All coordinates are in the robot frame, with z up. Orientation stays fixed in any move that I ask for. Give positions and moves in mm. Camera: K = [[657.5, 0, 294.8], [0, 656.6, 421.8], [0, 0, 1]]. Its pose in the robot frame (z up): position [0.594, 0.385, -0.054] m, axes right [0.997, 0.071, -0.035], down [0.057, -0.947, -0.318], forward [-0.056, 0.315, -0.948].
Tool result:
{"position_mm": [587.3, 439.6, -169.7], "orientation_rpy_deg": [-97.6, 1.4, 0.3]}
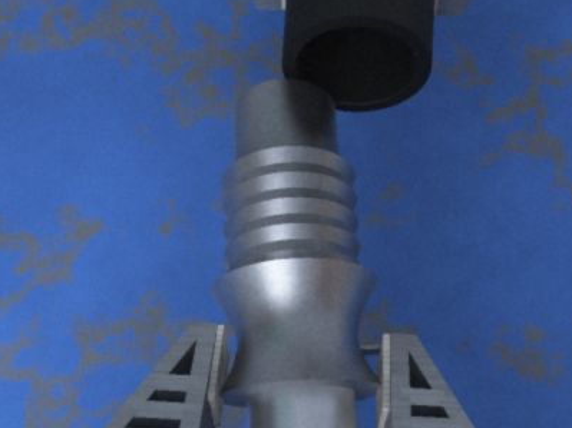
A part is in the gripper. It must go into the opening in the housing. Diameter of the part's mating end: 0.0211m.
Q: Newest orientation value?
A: [-97.6, 1.4, 0.3]
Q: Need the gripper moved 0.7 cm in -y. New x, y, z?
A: [587.3, 432.6, -169.7]
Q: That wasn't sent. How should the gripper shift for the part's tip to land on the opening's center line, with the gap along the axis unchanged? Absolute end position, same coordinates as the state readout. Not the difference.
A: [601.5, 437.1, -158.5]
